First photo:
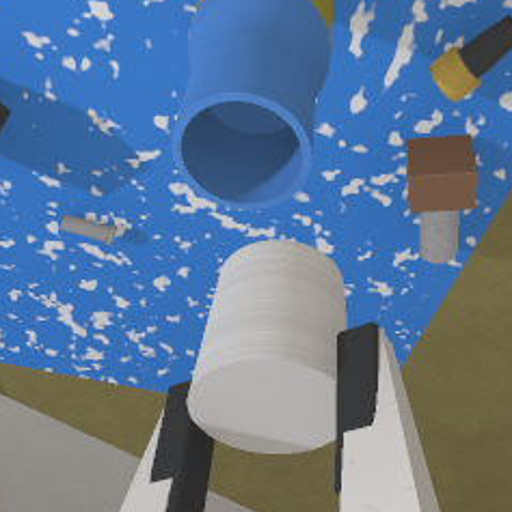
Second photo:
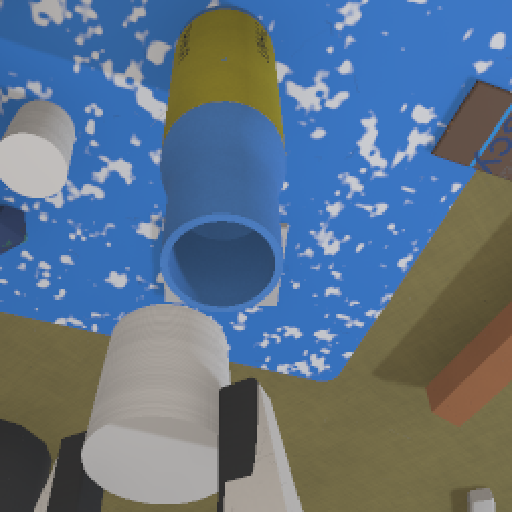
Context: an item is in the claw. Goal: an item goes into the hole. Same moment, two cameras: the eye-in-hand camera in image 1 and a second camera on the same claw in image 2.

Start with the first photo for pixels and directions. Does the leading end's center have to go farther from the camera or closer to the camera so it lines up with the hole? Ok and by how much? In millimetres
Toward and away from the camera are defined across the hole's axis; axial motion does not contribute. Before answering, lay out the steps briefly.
The first photo: leading end at (281, 286), hole at (241, 155)
The second photo: leading end at (169, 347), hole at (221, 266)
Let g be the gap along the axis, d the offset away from the first photo's camera, and s the offset to the right in the first photo
s ≈ 11.0 mm
In the first photo it looks 21.7 mm out along the axis: 0.58 g + 0.81 d - 0.05 s = 21.7
In the second photo it looks 15.9 mm out along the axis: 0.62 g - 0.77 d - 0.14 s = 15.9
Solving: g = 32.9 mm, d = 3.9 mm
Answer: 3.9 mm closer
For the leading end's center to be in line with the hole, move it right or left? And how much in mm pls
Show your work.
Leading end at (281, 286), hole at (241, 155)
Gap along the axis ≈ 32.7 mm
Pushed straight in, it lands at (291, 178)
Its miss has a component of 52.3 px right
Scale that way ≈ 4.74 px/mm
Offset = 52.3 / 4.74 = 11.0 mm
Answer: 11.0 mm left
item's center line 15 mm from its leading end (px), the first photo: (276, 349)
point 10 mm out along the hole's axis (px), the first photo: (236, 184)
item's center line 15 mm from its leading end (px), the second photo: (163, 406)
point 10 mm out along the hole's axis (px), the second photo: (221, 294)
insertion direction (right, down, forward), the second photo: [0.02, -0.74, 0.67]
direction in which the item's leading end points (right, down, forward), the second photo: [0.02, -0.74, 0.67]
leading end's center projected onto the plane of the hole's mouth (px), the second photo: (177, 245)
